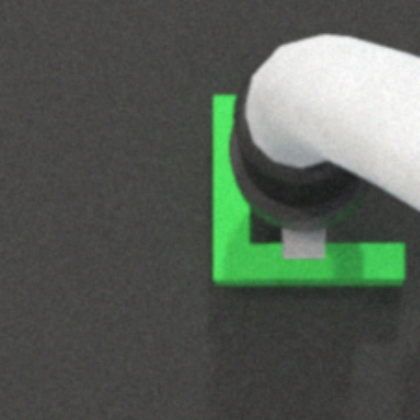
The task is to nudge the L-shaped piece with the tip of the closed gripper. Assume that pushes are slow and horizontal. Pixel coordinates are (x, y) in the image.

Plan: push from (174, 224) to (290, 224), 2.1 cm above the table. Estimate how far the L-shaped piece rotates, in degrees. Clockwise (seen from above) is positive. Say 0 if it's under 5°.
0
